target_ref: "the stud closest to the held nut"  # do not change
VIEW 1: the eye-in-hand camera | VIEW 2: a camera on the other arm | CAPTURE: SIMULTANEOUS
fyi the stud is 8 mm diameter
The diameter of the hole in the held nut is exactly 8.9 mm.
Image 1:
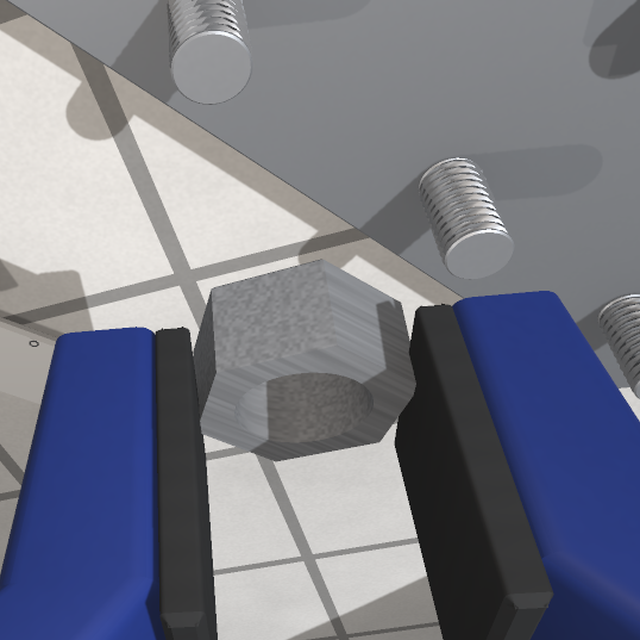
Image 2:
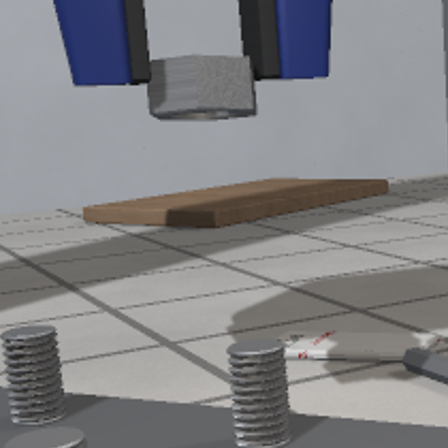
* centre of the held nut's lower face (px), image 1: [292, 324]
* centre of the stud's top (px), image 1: [211, 70]
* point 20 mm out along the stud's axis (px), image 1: [227, 207]
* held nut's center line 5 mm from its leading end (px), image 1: [300, 386]
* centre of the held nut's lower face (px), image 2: [205, 115]
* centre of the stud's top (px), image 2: [255, 345]
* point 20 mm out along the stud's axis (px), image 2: [243, 198]
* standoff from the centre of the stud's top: 30.9 mm
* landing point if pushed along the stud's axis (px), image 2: [226, 345]
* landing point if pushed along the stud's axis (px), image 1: [251, 84]

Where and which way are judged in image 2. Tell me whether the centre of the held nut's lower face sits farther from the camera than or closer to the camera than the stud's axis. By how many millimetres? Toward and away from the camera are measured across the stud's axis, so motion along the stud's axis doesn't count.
farther, 1.5 mm

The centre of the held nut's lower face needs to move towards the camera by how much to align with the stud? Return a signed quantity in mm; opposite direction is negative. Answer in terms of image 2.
1.5

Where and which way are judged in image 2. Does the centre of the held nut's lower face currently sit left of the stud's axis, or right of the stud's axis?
left

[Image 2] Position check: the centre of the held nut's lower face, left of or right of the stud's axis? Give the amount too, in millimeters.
left, 3.9 mm

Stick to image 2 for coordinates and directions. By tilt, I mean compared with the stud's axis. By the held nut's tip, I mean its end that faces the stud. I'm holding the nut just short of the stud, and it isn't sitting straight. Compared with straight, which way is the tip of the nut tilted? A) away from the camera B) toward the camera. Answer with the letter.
B

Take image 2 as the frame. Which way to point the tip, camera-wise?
Away from the camera.

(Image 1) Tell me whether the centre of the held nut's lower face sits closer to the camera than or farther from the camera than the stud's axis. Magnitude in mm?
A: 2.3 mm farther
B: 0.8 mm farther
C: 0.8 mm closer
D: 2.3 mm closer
A

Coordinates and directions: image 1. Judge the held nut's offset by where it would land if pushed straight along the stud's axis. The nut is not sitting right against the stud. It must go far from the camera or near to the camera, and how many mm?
Near to the camera, by 2.3 mm.
